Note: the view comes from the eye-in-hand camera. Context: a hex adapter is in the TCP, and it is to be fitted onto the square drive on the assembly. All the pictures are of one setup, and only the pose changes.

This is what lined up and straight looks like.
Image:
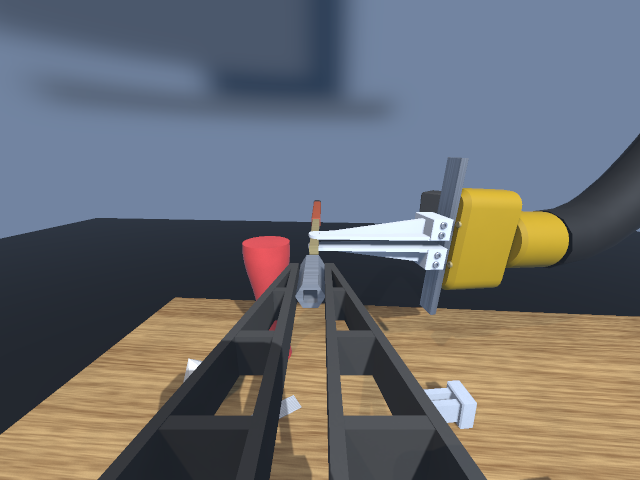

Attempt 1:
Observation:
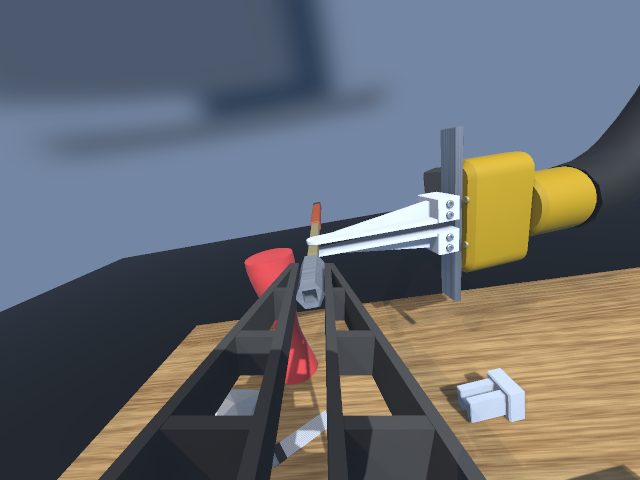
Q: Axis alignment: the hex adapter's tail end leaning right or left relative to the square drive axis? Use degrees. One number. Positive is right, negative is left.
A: 0
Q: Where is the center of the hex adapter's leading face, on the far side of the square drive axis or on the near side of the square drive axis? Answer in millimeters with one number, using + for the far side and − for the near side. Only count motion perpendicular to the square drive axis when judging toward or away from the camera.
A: -0.1
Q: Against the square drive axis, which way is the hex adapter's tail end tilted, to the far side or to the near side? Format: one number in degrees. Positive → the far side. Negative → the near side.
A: 0
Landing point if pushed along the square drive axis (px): (313, 257)
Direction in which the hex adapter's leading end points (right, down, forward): [0.00, -0.31, 0.95]
